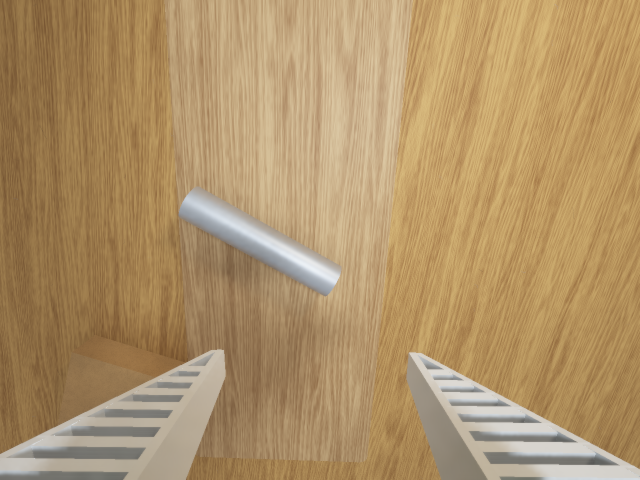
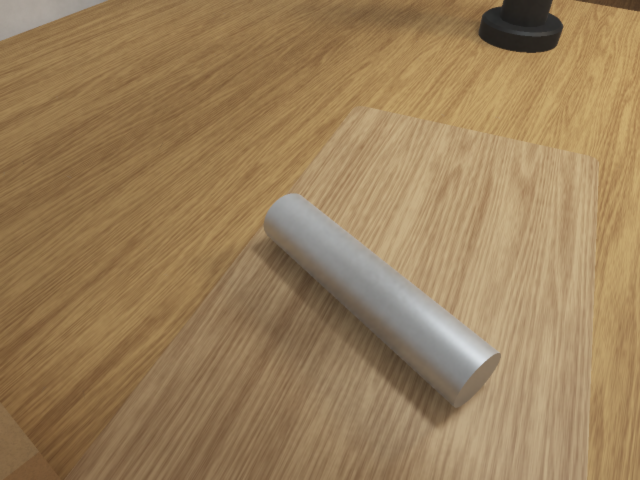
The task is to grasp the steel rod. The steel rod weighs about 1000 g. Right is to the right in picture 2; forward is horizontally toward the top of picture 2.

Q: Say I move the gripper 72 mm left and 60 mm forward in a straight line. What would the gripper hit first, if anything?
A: Nothing
